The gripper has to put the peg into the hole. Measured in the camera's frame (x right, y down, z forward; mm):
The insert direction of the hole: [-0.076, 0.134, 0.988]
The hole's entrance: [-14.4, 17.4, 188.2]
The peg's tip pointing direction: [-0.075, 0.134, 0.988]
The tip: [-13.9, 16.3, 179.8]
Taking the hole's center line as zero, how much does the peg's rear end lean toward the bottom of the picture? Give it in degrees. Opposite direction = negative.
0

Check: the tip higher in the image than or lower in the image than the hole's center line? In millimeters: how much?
0.0 mm

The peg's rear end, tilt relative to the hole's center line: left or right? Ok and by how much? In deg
0 degrees
